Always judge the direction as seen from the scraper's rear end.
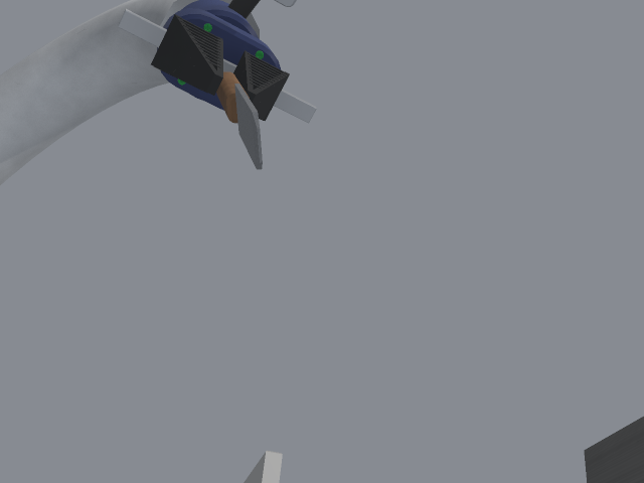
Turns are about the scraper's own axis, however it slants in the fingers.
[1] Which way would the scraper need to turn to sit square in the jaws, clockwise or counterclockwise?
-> counterclockwise

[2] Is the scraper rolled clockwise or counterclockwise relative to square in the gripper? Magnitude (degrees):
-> clockwise, 32°
